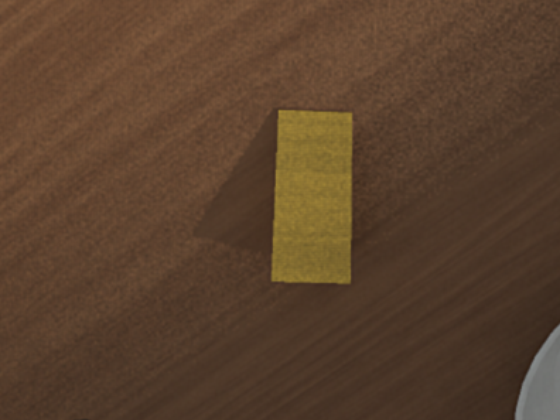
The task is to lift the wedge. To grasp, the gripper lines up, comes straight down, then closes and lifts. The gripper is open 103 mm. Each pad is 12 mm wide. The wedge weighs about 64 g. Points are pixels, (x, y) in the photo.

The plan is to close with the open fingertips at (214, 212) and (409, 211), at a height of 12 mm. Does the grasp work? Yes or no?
Yes
